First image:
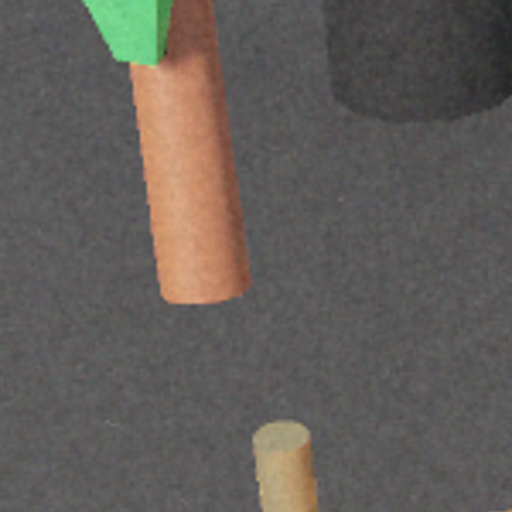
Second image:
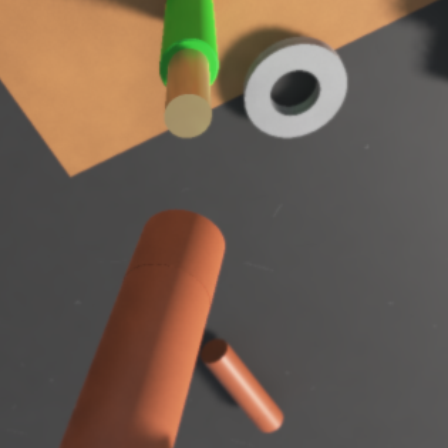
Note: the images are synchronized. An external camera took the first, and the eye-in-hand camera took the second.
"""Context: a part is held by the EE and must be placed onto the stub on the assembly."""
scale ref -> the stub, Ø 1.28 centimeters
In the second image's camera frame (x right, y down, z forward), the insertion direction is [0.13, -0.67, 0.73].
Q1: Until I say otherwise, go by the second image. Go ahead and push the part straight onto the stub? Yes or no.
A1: No. Swing the part's back end 12° right and 5° closer to the camera, pivoting on its leading end. Shift the part 0.7 mm right and 13.3 mm closer to the camera. Then slide it straight on.
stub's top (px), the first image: (281, 436)
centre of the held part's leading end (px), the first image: (206, 290)
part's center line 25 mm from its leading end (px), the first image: (191, 180)
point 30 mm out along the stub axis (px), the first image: (266, 323)
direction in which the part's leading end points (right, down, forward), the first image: [0.11, 0.93, 0.36]
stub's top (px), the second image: (187, 116)
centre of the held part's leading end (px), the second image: (183, 240)
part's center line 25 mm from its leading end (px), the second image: (157, 320)
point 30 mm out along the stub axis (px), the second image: (187, 176)
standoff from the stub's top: 37.0 mm
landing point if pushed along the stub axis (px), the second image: (184, 159)
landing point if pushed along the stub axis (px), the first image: (226, 430)
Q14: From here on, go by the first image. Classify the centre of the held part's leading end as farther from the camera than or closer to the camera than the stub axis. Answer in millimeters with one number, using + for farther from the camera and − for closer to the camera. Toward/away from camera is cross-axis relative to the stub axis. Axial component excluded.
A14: 5.6
